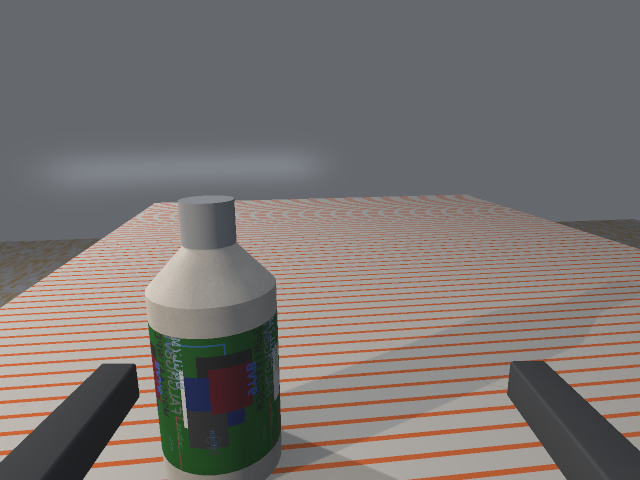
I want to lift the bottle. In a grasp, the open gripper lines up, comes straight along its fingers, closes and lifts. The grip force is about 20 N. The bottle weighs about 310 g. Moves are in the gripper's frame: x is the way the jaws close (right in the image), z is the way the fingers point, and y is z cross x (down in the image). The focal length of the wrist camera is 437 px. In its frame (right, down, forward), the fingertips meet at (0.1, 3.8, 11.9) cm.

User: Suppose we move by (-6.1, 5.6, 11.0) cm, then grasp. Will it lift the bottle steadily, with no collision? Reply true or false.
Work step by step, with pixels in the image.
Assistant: Open fingertips: (119, 359) and (303, 358)
Their height above the table: 6.4 cm
Way in: clear.
The fingers overlap it by 2.9 cm from their tips.
Width at the pads: 6.6 cm
Once gripped, the pads press on it about 10° from head-on.
Weight: about 310 g
Center of mass: (217, 359)
The pads can hold that.
Answer: true
